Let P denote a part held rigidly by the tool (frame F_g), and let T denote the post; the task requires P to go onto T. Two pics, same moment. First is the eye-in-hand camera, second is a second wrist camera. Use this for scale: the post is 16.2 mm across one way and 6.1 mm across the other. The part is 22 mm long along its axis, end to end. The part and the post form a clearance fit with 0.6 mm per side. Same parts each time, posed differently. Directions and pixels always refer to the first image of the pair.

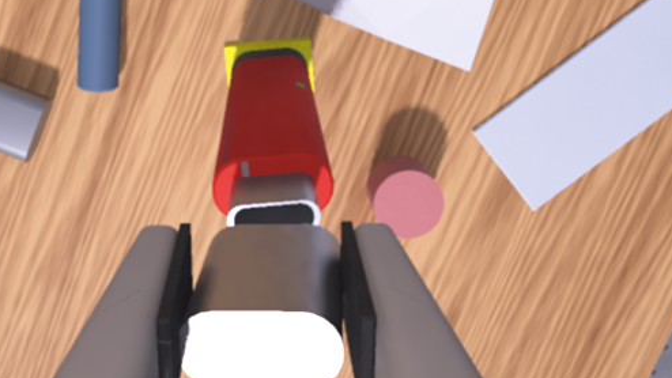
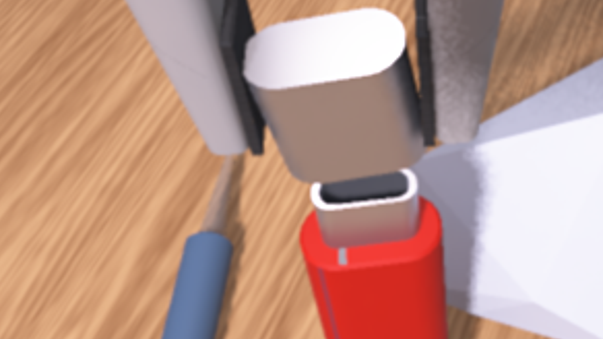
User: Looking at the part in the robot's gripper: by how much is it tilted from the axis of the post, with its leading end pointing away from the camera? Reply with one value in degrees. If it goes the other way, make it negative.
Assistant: -1

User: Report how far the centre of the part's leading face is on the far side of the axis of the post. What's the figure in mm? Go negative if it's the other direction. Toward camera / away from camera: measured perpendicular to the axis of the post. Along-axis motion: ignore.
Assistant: 0.4

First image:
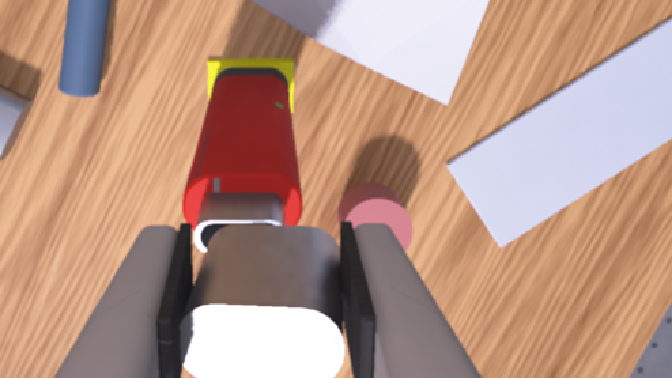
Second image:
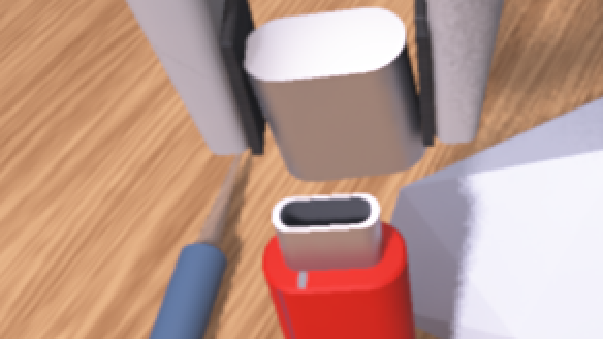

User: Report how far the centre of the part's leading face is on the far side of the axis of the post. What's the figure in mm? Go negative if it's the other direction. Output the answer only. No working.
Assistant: -3.0

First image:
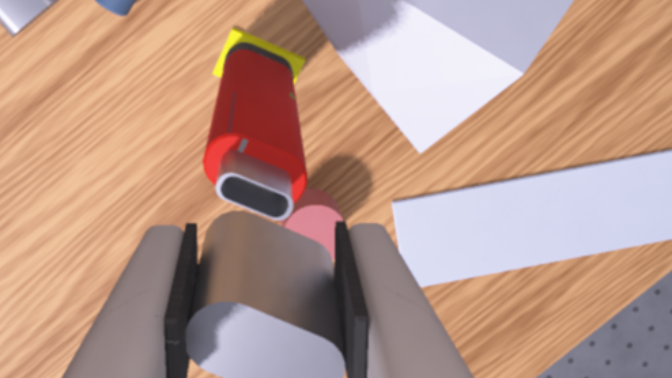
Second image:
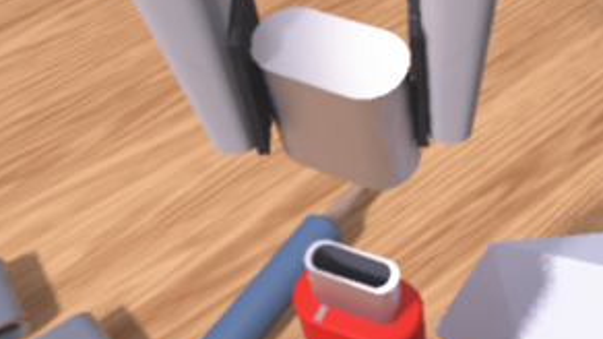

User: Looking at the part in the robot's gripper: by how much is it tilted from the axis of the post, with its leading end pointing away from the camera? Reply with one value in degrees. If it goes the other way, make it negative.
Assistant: -3

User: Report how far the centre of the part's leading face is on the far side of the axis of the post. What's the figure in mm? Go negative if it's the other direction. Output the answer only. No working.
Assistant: -3.8

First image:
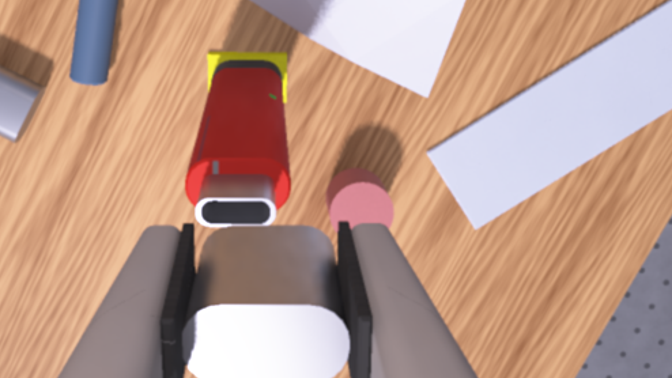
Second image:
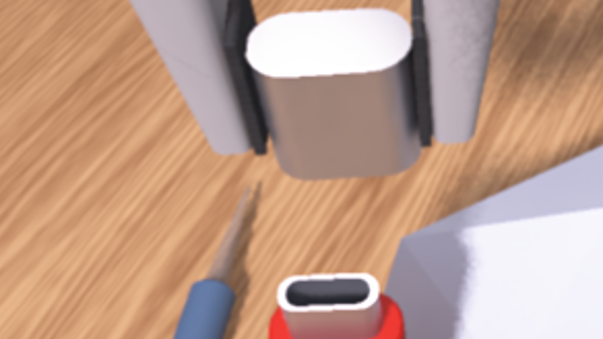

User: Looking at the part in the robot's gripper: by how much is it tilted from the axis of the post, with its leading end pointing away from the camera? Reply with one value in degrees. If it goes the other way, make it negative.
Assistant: 2

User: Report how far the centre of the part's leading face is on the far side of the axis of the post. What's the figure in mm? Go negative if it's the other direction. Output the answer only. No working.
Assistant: -7.4
